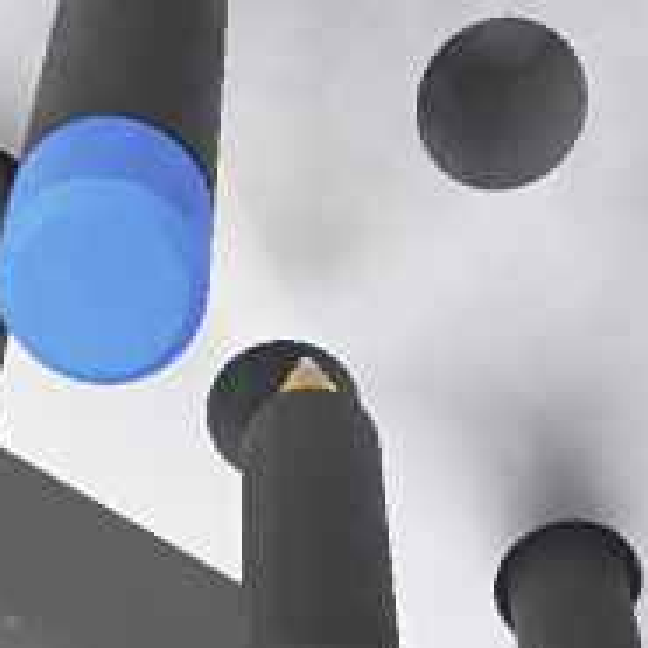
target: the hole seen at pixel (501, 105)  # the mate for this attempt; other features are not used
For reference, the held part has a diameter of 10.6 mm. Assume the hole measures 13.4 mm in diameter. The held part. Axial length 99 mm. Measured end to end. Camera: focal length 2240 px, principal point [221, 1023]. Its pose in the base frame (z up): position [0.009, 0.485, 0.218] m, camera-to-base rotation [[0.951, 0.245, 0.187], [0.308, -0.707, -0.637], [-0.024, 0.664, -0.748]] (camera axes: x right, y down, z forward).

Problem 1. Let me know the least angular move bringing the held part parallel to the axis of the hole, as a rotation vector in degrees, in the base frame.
[0, -1, 0]
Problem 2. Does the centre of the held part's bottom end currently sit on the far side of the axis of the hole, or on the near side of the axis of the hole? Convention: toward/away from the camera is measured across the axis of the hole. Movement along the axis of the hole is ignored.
far side
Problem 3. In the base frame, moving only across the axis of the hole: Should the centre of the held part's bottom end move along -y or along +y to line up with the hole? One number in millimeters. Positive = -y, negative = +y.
-21.6
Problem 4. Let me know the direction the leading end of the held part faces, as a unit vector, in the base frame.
[-0.02, 0.00, -1.00]
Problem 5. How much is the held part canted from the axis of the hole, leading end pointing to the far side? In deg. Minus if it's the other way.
0
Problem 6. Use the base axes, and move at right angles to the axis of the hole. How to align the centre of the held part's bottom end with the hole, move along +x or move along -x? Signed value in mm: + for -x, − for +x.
-8.6
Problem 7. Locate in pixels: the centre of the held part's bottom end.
[306, 363]
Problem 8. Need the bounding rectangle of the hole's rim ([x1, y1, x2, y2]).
[415, 16, 588, 190]
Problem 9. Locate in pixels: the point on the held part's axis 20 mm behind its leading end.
[312, 483]
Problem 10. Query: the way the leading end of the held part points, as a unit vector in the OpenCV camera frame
[0.01, -0.67, 0.74]
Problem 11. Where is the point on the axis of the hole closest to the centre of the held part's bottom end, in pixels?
[508, 140]
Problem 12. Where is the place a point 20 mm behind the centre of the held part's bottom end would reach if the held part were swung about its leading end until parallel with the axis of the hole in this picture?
[307, 482]
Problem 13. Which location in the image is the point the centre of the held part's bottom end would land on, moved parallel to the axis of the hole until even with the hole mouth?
[305, 323]
